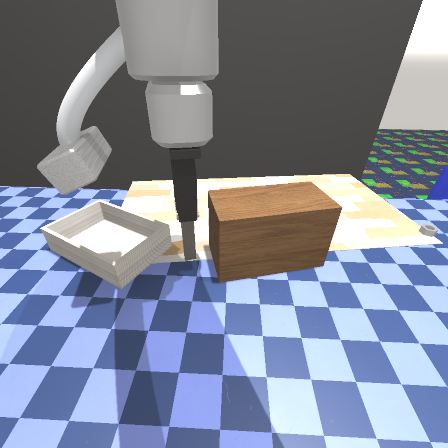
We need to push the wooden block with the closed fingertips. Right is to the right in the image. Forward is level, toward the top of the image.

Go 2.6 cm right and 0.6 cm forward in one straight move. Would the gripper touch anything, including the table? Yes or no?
Yes
